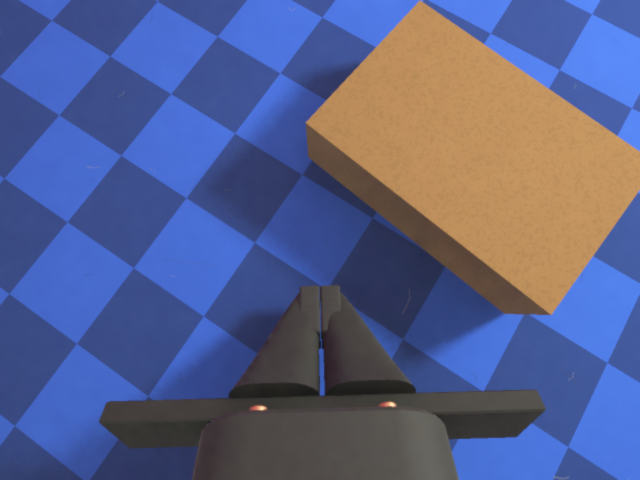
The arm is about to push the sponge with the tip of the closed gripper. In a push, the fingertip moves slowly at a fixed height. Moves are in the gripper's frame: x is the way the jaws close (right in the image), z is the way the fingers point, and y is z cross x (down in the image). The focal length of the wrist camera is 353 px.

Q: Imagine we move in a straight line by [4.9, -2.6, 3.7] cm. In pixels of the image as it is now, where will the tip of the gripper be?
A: [435, 181]

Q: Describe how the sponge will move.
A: It slides along with almost no turn.

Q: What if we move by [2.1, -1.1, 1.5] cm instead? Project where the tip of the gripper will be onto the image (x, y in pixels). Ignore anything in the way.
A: [372, 246]

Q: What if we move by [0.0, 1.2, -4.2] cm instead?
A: [323, 420]

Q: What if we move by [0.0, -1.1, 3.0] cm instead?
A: [318, 224]
